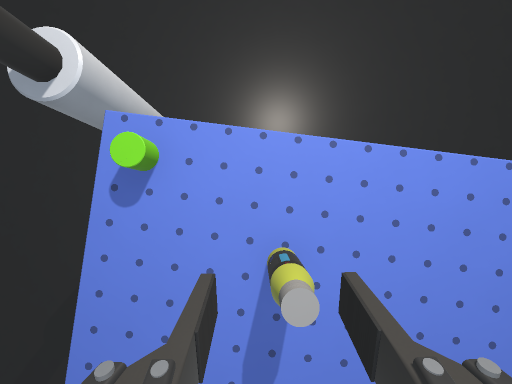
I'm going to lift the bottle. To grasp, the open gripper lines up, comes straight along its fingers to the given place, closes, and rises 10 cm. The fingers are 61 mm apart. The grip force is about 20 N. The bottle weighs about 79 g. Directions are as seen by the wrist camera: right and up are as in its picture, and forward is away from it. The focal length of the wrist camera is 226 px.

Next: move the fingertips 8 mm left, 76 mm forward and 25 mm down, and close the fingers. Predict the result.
A finger hits the bottle on the way in.

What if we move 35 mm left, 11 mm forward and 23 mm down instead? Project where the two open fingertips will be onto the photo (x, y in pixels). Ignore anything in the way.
(155, 326) and (267, 325)

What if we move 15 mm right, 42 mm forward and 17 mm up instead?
(248, 240) and (338, 239)

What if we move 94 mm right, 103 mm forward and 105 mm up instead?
(334, 134) and (398, 134)

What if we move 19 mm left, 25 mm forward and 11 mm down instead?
(192, 294) and (293, 293)
